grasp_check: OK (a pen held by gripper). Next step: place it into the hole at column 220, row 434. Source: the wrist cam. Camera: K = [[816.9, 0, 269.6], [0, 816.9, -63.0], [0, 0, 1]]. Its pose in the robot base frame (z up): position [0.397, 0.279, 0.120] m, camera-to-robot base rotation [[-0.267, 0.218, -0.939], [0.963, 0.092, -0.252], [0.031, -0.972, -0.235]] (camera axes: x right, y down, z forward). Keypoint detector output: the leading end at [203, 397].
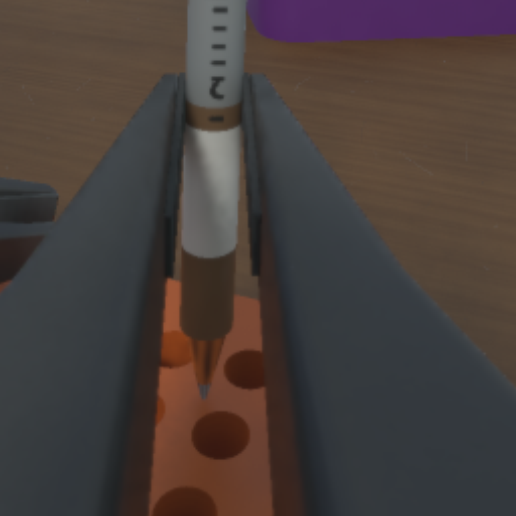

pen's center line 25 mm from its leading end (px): [208, 268]
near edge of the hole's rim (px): [220, 459]
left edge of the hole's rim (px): [191, 435]
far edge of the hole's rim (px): [220, 411]
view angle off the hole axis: 45 degrees
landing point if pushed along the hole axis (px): [203, 398]
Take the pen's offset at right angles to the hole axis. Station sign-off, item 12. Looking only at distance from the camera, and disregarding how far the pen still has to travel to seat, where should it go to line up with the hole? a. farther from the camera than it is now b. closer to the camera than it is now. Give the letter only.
b
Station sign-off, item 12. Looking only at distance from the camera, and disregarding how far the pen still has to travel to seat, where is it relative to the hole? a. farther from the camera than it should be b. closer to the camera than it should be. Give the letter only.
a
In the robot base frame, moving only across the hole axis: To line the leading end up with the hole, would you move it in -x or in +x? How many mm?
6.3 mm +x
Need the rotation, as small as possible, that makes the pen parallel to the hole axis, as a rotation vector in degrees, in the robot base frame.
[0, 2, 0]
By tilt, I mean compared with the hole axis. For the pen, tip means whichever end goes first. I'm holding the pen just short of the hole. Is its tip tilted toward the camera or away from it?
Toward the camera.
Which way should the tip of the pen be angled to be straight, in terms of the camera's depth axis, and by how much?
Away from the camera, 2°
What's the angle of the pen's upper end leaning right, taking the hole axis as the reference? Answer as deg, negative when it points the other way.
1
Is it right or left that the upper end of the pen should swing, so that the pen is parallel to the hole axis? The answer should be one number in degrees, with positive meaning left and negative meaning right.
1
